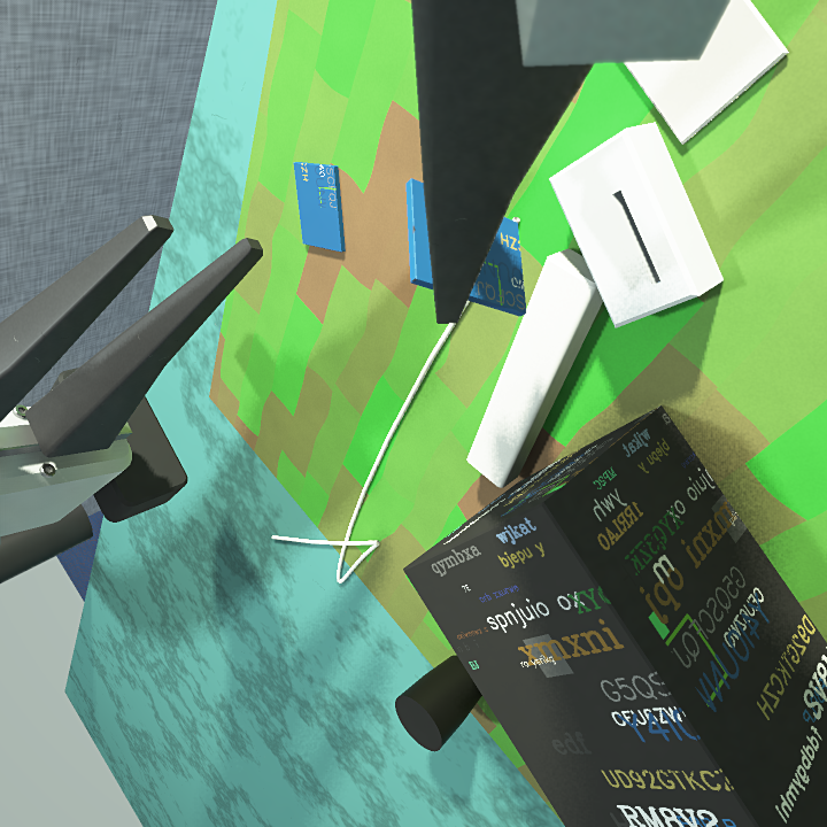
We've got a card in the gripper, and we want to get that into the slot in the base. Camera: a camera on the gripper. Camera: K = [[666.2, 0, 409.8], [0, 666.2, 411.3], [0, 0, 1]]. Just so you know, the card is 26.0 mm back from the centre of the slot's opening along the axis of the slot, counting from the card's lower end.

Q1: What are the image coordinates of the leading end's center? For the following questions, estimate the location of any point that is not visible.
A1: (519, 269)

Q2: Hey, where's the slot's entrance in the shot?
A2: (636, 238)

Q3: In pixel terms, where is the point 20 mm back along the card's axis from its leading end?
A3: (454, 245)

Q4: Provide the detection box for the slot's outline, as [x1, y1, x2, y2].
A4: [612, 189, 661, 285]

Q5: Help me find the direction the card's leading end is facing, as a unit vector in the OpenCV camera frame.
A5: [0.81, 0.14, 0.57]

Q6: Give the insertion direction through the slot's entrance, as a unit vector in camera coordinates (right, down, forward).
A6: [0.68, -0.37, 0.63]

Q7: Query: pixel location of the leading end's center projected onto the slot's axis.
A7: (581, 262)

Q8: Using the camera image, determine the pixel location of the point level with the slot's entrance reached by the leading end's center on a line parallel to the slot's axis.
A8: (576, 246)

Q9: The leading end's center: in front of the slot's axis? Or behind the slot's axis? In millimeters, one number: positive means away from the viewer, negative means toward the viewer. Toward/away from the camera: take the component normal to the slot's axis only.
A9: 16.2

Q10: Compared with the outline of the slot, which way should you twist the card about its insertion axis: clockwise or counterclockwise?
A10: Twist it clockwise.

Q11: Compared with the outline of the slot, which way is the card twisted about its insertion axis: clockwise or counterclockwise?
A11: It's twisted counterclockwise.

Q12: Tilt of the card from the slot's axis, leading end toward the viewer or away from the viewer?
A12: toward

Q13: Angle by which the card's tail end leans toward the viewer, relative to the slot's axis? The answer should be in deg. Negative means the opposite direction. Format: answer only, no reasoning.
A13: -3

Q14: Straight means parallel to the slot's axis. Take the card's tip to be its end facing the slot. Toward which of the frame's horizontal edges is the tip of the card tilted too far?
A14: Toward the bottom edge

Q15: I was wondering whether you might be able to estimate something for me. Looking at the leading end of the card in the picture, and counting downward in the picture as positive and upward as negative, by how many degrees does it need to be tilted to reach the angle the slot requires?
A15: -30°

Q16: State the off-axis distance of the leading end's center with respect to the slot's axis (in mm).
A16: 16.7
